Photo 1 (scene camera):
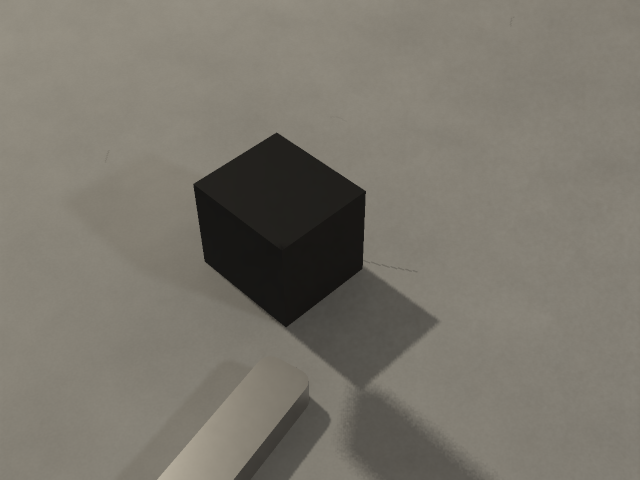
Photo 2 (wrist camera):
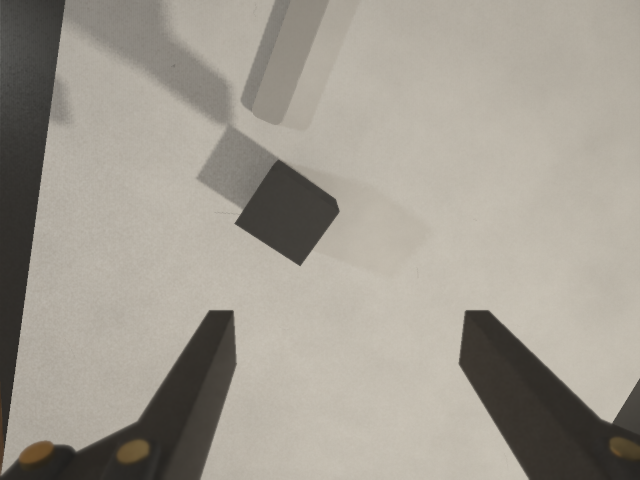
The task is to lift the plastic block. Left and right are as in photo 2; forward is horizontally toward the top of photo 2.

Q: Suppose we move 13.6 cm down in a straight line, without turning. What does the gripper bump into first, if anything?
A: The plastic block
